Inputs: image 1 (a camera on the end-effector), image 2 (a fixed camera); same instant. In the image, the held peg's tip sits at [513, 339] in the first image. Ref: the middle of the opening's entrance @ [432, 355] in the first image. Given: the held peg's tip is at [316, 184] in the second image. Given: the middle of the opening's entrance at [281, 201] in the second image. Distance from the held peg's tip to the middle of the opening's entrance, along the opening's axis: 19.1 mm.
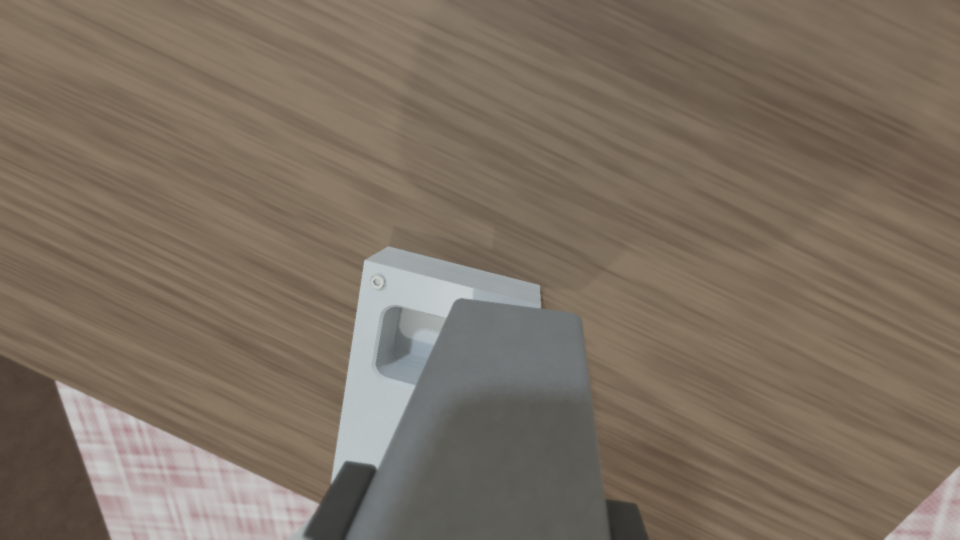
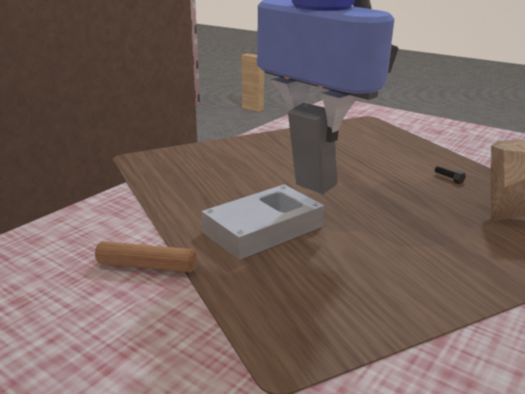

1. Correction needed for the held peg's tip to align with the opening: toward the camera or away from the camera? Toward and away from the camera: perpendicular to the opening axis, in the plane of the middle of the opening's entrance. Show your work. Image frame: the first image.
The first image: tip at [513, 339], opening at [432, 355]
The second image: tip at [316, 184], opening at [281, 201]
Let g be the gap along the axis, d the offset away from the first image's camera, and s the offset to the right in the first image
s ≈ 20.7 mm
In the first image it looks -12.9 mm out along the axis: 0.51 g + 0.85 d - 0.13 s = -12.9
In the second image it looks 15.6 mm out along the axis: 0.9 g - 0.26 d - 0.36 s = 15.6
Solving: g = 18.9 mm, d = -23.3 mm
Answer: Away
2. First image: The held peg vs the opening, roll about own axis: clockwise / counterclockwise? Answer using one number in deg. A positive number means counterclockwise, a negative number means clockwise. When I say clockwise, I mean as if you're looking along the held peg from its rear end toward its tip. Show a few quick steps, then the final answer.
Across its tip, its midline runs from [456, 331] to [571, 348]
Matched to the opening, that would run from [457, 324] to [569, 354]
So it's rolled about 8° counterclockwise
Answer: +8
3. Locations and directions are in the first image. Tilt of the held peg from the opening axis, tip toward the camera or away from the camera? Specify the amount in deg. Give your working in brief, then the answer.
Tip at [513, 339]
50 mm back along its center line: [483, 532]
If it were straight, that would be at [497, 491]
The difference has a component of 47.5 px away from the camera
At about 5.56 px/mm, that's 47.5 / 5.56 = 8.5 mm
Its rear end leans asin(8.5 / 50) = 10° that way, so its tip points toward the camera
Answer: 10° toward
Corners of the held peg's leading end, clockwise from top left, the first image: [458, 299], [577, 315], [565, 378], [455, 361]
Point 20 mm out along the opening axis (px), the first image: [414, 388]
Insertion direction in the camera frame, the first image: [0.12, -0.26, 0.96]
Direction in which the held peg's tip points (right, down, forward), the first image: [0.16, -0.41, 0.90]
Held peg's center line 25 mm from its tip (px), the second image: [314, 159]
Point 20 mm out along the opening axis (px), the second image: [281, 181]
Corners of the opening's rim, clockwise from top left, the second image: [257, 198], [279, 190], [305, 204], [282, 213]
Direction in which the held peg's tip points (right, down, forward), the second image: [0.13, 0.84, 0.52]
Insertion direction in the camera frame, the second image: [-0.01, 0.90, 0.44]
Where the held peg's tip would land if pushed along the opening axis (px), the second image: [315, 204]
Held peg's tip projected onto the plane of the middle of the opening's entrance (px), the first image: [516, 313]
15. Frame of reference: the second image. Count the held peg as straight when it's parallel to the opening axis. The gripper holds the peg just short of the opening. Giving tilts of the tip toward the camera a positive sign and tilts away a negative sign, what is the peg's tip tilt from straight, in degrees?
-7°
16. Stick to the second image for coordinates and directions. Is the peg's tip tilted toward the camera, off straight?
No.
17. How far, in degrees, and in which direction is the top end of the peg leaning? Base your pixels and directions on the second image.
7° to the left
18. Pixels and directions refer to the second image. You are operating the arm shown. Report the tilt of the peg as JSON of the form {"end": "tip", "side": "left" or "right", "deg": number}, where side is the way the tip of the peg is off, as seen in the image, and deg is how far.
{"end": "tip", "side": "right", "deg": 7}
